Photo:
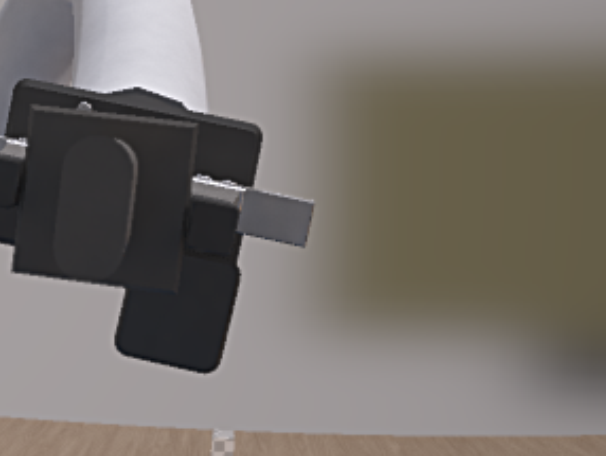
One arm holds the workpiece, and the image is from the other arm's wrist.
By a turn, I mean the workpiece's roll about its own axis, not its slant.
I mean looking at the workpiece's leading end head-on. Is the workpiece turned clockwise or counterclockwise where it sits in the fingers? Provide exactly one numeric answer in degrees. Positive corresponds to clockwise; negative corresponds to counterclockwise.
-5

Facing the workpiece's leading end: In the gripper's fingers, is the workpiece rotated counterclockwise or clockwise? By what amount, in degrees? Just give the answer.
Counterclockwise, 5°

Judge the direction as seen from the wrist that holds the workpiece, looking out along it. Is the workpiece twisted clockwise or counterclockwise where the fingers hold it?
Clockwise

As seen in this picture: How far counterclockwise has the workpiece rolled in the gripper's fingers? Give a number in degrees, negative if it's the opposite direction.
5
